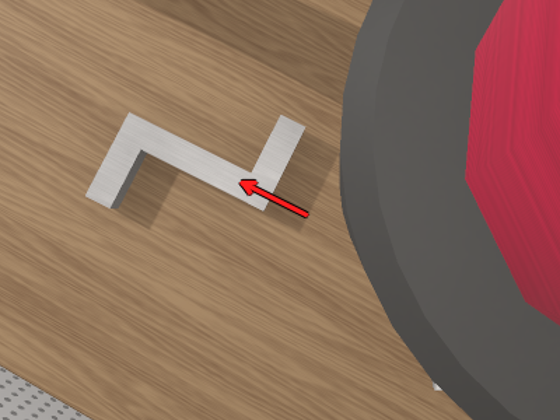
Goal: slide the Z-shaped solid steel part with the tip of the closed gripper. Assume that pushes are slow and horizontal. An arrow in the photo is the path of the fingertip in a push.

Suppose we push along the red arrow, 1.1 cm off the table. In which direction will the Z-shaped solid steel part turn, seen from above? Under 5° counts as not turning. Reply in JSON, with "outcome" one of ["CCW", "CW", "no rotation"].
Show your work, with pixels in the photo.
The push goes from (306, 214) to (242, 182).
In the photo, it goes mostly left.
The center of mass is at (197, 162).
The push's line passes through the center of mass.
Pushing left, through the center of mass, slides it with almost no turn.
Answer: {"outcome": "no rotation"}
